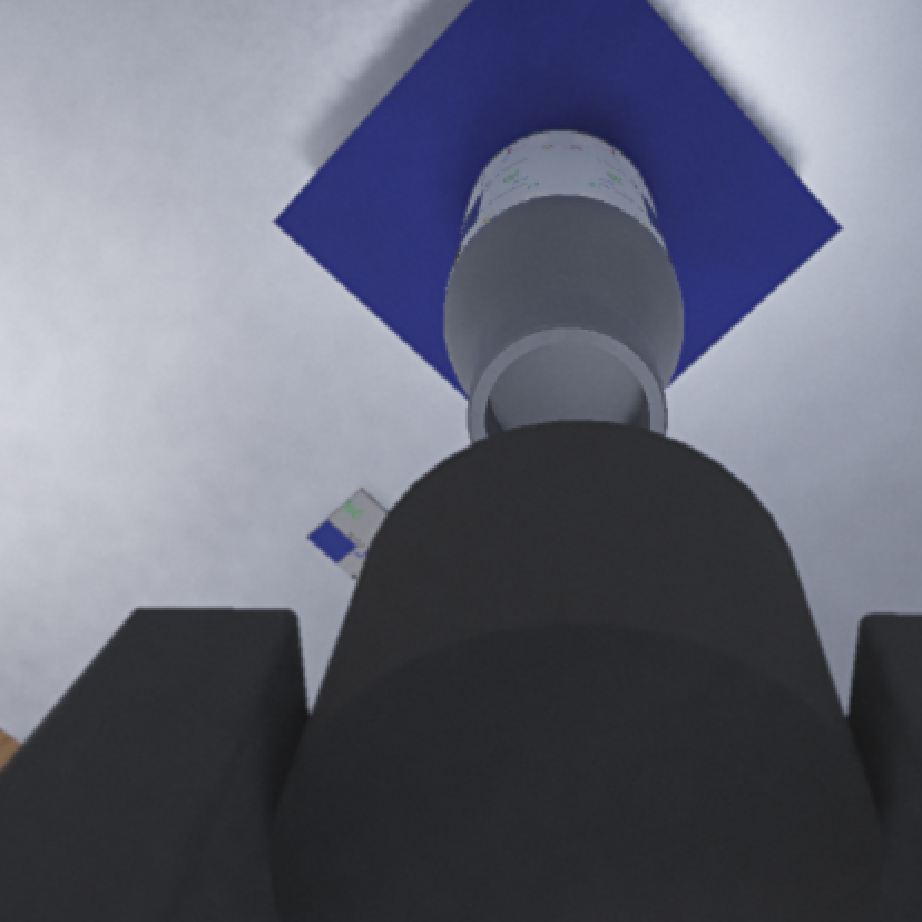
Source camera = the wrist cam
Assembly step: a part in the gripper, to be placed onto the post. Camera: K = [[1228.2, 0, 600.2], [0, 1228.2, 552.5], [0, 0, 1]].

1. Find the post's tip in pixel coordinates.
(567, 422)
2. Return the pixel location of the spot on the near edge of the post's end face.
(564, 328)
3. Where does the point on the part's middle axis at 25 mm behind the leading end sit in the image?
(577, 856)
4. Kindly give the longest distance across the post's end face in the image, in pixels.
194 px
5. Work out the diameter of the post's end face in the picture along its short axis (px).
180 px
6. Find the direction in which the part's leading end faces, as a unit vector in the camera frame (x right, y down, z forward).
[-0.01, -0.46, 0.89]
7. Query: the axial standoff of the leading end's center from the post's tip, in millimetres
84.5 mm
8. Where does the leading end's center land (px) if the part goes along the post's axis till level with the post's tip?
(566, 300)
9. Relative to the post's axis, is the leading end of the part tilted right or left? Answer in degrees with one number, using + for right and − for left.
1
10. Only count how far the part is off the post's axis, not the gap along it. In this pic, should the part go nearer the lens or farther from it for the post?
Farther
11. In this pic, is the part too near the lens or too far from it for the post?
Too near
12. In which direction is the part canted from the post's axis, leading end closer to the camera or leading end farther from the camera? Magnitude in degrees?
Farther, 1°
